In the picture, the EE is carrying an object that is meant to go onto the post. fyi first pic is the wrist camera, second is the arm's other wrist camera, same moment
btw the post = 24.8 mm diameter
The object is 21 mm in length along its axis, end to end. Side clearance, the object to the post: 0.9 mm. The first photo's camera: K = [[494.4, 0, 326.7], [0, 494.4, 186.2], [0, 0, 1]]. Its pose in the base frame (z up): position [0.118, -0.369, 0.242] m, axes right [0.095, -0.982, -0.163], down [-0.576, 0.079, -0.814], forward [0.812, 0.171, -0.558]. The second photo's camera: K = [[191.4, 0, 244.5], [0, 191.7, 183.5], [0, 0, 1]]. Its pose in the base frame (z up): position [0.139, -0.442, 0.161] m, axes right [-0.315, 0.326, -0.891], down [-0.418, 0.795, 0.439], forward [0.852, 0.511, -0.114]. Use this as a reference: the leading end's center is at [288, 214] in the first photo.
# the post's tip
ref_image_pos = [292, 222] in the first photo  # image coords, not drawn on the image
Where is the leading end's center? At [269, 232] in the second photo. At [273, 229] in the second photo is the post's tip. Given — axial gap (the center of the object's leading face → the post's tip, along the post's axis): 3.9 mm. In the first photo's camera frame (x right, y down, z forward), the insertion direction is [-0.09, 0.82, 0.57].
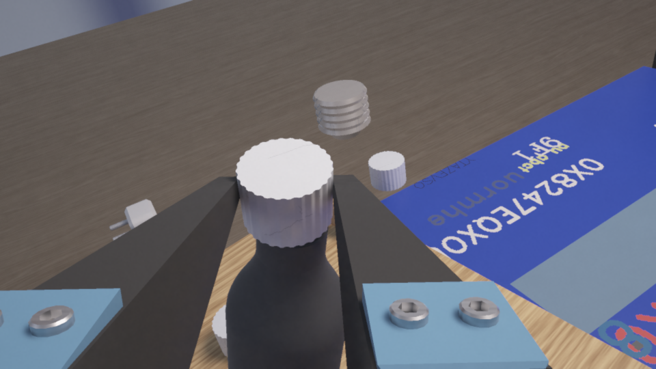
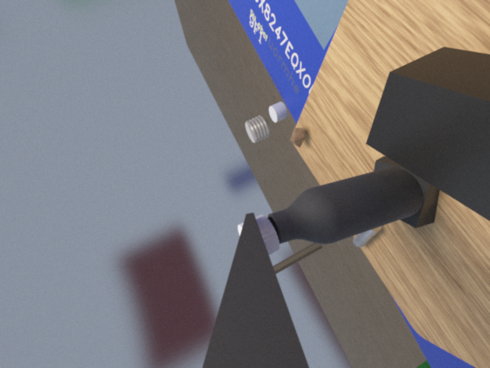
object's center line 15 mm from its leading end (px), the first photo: [285, 180]
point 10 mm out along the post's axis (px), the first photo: [293, 199]
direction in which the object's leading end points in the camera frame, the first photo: [0.00, 0.75, 0.66]
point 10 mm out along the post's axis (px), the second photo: [261, 232]
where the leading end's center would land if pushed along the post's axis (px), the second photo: [273, 230]
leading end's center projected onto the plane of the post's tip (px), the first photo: [287, 223]
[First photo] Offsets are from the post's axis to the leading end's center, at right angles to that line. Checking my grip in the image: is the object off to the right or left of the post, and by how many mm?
Left, 2 mm
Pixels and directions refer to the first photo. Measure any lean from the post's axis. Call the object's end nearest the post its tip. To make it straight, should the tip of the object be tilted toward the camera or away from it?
The tip should be tilted 6° toward the camera.
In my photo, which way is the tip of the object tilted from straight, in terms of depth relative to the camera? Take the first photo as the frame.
Away from the camera
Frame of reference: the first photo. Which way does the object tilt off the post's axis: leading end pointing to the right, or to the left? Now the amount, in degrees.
right, 5°
